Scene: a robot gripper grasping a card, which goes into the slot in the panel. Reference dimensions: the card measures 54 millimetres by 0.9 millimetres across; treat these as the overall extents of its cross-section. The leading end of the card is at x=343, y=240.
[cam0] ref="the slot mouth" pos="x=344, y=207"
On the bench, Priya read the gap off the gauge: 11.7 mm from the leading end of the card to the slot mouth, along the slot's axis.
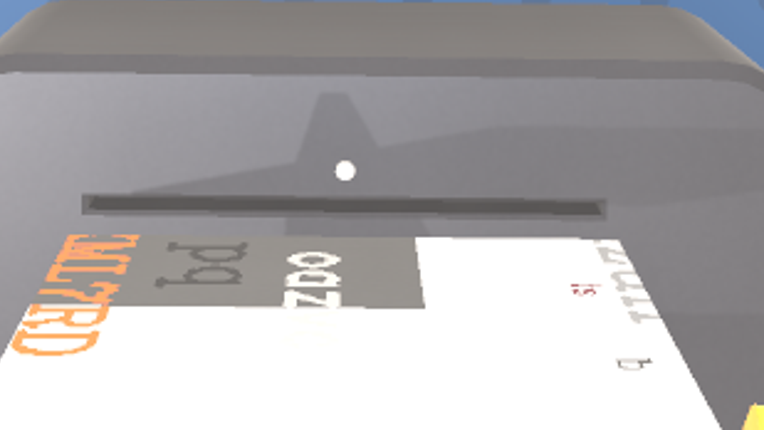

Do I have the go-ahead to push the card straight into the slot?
Yes. It's lined up and straight, so push it straight in.
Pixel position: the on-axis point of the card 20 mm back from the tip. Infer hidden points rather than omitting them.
x=343, y=312
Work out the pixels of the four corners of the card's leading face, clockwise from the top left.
x=82, y=233, x=603, y=238, x=603, y=247, x=82, y=242
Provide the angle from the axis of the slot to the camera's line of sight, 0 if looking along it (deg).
16°
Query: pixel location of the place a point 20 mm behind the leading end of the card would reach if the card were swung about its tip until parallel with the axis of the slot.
x=342, y=312
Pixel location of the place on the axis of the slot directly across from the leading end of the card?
x=344, y=241
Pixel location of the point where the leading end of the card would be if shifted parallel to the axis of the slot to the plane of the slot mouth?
x=343, y=206
